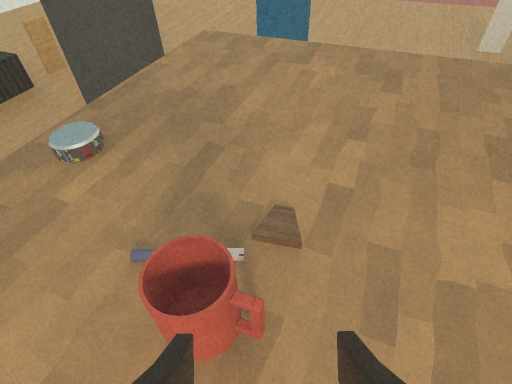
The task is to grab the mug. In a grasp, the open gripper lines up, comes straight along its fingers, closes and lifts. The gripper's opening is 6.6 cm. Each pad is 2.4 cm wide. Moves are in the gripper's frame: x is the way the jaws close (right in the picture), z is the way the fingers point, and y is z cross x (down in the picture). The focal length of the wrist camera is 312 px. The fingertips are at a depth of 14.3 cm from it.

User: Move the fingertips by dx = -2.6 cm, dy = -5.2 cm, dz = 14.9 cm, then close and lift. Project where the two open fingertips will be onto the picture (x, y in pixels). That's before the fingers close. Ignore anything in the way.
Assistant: (199, 220) and (269, 219)

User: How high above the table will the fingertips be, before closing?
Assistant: 11.1 cm

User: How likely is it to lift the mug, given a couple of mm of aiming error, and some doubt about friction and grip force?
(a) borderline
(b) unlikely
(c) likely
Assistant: b

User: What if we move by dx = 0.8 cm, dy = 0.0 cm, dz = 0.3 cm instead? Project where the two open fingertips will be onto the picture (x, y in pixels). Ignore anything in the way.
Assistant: (212, 355) and (354, 353)

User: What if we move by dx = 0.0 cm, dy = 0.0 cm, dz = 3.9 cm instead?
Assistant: (207, 323) and (320, 322)
